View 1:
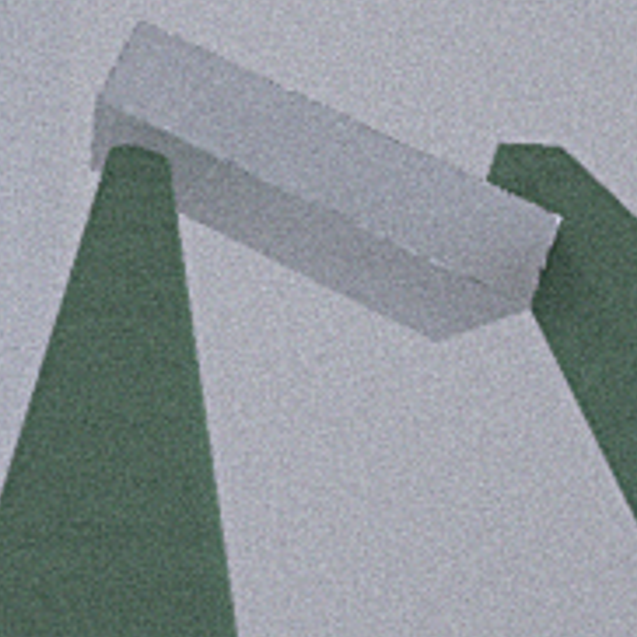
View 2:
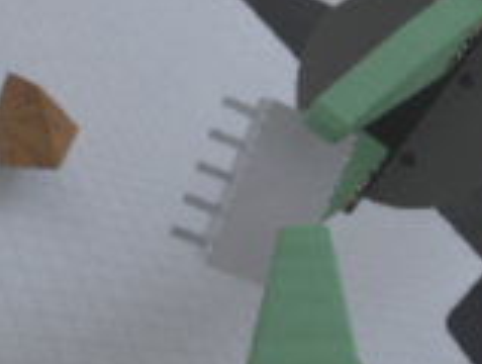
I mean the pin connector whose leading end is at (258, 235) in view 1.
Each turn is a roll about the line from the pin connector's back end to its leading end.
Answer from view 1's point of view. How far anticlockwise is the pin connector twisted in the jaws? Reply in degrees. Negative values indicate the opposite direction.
-28
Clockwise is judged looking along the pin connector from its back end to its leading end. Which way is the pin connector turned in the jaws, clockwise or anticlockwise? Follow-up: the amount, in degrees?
28 deg clockwise
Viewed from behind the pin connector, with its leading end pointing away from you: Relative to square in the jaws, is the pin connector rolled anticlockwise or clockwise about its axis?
clockwise
